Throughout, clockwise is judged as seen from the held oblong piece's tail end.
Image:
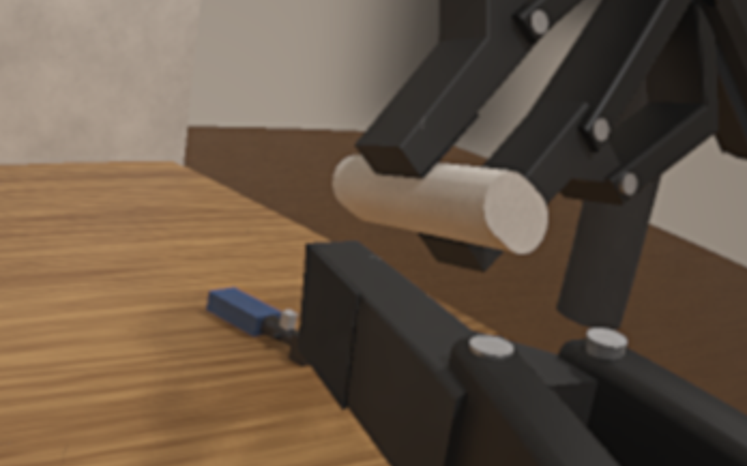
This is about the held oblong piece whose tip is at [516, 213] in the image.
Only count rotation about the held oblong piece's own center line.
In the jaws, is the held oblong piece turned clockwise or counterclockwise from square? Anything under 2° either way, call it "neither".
Clockwise
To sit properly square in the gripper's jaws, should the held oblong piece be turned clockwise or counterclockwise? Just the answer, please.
Counterclockwise
